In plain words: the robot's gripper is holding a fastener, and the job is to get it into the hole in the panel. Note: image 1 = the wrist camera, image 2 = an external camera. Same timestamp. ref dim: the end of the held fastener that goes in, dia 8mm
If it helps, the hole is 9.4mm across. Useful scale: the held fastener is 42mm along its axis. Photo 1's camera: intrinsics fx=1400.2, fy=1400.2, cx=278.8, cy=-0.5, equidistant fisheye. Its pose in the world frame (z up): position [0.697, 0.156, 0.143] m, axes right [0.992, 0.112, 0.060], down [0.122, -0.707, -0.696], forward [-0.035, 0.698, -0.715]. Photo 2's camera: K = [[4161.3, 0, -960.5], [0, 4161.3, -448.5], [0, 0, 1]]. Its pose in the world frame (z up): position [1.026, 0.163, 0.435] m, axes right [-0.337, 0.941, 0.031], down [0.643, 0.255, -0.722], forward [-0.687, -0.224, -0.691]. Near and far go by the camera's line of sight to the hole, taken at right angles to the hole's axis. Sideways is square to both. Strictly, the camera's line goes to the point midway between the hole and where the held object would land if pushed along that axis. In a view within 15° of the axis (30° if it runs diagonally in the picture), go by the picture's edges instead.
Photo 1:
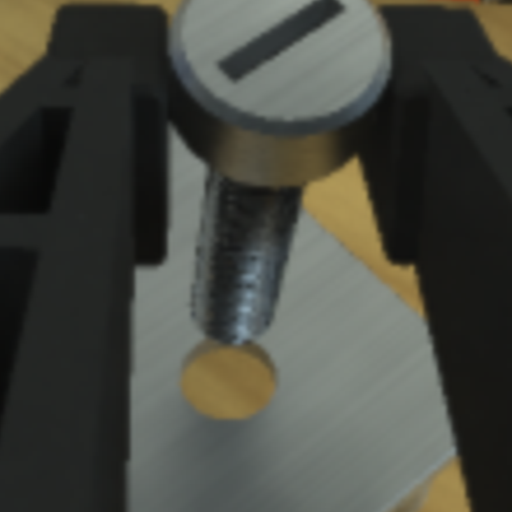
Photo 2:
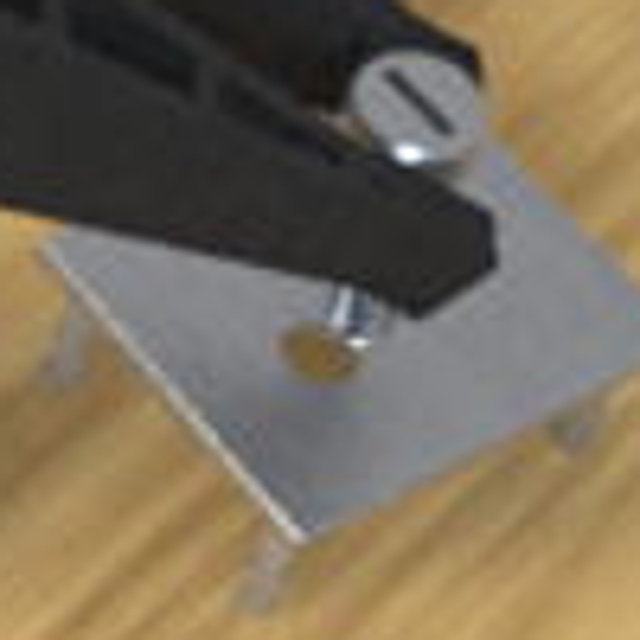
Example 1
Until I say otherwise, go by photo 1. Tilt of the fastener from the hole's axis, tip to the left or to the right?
left
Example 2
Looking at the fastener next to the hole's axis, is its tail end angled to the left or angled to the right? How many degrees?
right, 3°
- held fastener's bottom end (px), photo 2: (361, 317)
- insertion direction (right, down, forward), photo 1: [-0.06, 0.70, 0.72]
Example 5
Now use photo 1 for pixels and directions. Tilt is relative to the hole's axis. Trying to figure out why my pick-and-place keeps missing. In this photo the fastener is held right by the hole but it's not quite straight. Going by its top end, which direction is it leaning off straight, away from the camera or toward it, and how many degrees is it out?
Toward the camera, 6°
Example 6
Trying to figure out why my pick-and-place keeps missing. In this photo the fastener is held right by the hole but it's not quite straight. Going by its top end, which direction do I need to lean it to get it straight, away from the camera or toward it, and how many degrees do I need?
Away from the camera, 6°
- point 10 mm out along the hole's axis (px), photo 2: (341, 301)
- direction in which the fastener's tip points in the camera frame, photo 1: [-0.11, 0.62, 0.78]
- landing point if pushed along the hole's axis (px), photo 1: (229, 350)
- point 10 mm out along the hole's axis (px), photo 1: (231, 323)
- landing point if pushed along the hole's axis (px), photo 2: (345, 356)
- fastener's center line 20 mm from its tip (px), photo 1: (252, 201)
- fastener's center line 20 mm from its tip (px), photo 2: (387, 218)
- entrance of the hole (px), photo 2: (320, 350)
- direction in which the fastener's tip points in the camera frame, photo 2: [0.08, 0.70, 0.71]
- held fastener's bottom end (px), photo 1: (231, 309)
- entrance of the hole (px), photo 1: (228, 376)
